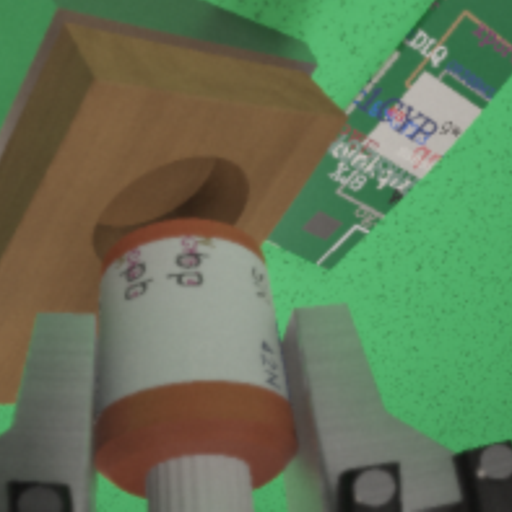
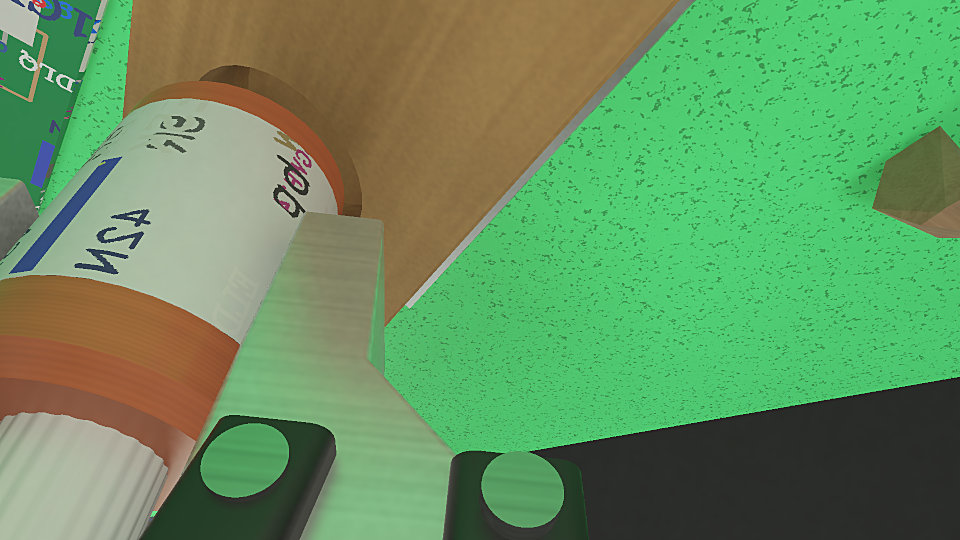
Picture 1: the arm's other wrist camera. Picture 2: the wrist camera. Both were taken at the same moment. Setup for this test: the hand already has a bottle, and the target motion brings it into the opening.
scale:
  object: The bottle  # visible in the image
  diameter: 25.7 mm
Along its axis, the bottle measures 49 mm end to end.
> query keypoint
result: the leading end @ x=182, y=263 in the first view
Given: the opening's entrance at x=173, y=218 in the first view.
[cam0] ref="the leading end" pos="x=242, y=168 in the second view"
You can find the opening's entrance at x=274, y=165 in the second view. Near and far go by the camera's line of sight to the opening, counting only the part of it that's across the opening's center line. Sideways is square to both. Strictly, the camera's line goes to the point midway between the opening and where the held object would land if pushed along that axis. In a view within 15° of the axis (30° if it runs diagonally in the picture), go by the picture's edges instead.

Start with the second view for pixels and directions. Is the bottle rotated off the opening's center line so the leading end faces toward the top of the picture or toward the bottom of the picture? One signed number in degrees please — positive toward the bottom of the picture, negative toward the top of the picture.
-16
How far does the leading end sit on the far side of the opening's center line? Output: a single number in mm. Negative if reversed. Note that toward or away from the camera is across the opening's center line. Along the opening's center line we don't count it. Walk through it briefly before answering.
The second view: leading end at x=242, y=168, opening at x=274, y=165
The first view: leading end at x=182, y=263, opening at x=173, y=218
Let g be the gap along the axis, d the offset away from the second view's camera, and s the offset downward in the second view
s ≈ -1.9 mm
In the second view it looks 3.1 mm out along the axis: 0.8 g + 0.6 d + 0.01 s = 3.1
In the first view it looks -2.4 mm across the axis (right is positive): 0.92 d - 0.4 s = -2.4
Solving: g = 6.5 mm, d = -3.4 mm
Answer: -3.4
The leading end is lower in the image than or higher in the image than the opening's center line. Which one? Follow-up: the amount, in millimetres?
1.9 mm higher
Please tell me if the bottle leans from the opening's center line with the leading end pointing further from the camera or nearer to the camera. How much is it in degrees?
14° further
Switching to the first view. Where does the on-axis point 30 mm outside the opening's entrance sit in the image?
x=260, y=363
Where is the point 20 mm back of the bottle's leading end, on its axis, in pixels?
x=190, y=367
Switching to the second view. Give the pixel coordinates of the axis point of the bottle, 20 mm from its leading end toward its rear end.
x=174, y=291
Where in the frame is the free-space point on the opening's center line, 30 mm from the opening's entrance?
x=82, y=313
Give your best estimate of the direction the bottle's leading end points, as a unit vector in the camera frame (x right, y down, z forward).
[0.07, -0.72, 0.69]
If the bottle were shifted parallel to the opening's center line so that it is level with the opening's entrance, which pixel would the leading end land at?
x=276, y=143
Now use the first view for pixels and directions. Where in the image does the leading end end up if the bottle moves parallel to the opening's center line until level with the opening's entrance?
x=166, y=235
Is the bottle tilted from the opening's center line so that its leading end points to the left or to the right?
right
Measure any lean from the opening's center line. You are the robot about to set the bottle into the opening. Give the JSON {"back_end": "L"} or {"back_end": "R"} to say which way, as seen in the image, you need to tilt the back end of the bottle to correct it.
{"back_end": "R"}
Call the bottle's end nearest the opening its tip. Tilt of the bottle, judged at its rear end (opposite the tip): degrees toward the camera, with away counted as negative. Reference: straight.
10°
